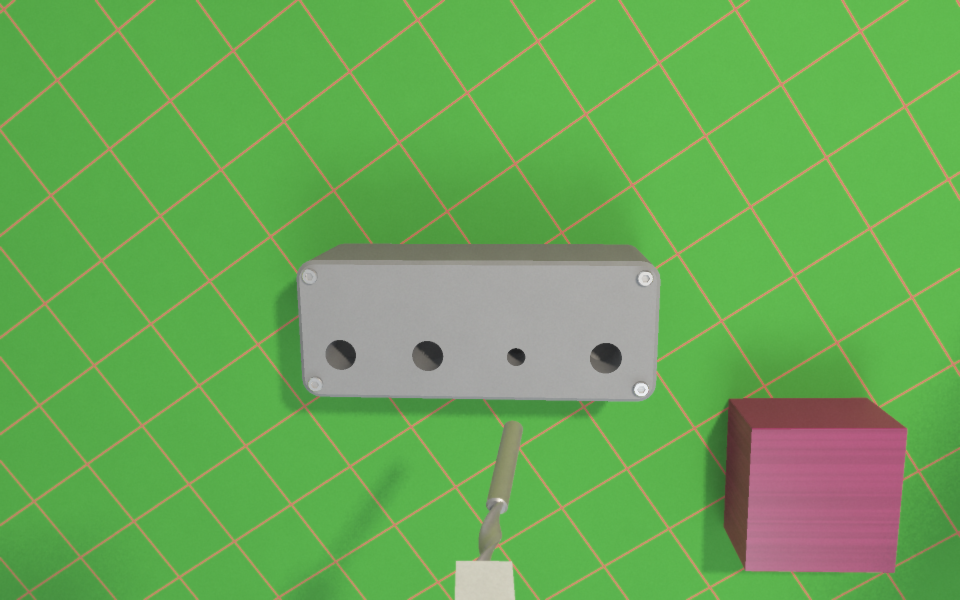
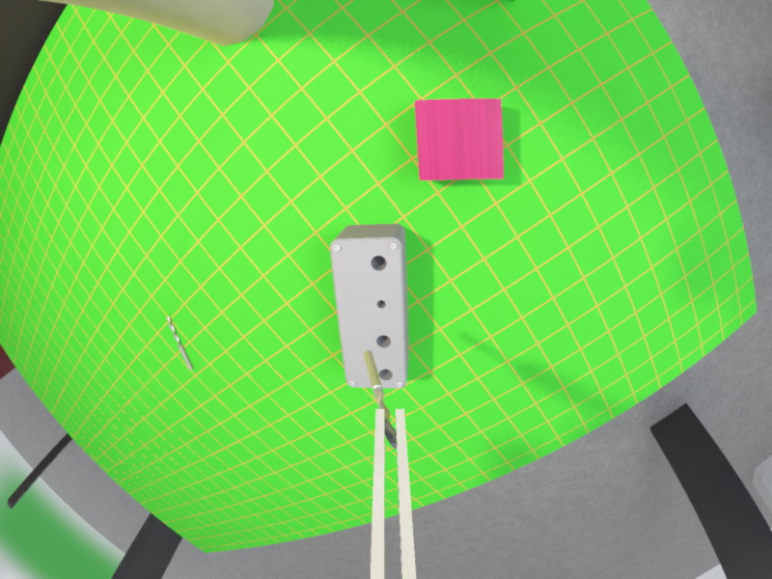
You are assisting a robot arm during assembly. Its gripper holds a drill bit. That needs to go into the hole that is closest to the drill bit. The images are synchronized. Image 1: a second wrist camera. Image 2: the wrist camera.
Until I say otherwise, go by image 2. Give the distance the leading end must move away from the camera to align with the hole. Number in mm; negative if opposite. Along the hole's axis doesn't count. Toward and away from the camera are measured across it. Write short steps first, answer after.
Image 2: leading end at (367, 353), hole at (381, 304)
Image 1: leading end at (513, 427), hole at (516, 357)
Let g be the gap along the axis, d the offset away from image 2's camera, and s the offset to the right in image 2
s ≈ -0.2 mm
In image 2 it looks 28.8 mm out along the axis: 0.44 g + 0.9 d = 28.8
In image 1 it looks 0.8 mm across the axis (right is positive): -0.97 d - 0.22 s = 0.8
Solving: g = 67.0 mm, d = -0.8 mm
Answer: +0.8
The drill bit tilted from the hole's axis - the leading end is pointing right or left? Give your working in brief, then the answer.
Leading end at (367, 353)
50 mm back along its center line: (386, 418)
If it were straight, that would be at (351, 412)
The difference has a component of 35.5 px right
At about 2.2 px/mm, that's 35.5 / 2.2 = 16.1 mm
Its tail end leans asin(16.1 / 50) = 19° that way, so its leading end points left
Answer: Left
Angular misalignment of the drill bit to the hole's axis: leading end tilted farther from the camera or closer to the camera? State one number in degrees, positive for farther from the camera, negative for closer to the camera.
-1
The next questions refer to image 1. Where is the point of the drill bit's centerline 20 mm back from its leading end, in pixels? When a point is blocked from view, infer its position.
(502, 478)
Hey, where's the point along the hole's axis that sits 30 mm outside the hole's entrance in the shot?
(514, 383)
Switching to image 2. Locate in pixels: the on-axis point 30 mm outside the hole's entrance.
(376, 323)
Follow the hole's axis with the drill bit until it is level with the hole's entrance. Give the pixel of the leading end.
(381, 303)
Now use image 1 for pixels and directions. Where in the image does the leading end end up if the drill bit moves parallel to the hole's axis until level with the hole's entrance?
(518, 357)
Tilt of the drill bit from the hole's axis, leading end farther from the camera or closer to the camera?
Closer
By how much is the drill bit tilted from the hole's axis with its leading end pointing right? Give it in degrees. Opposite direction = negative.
+5
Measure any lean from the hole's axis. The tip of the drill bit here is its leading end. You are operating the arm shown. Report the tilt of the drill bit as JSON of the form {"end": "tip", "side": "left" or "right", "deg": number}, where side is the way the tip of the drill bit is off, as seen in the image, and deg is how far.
{"end": "tip", "side": "right", "deg": 5}
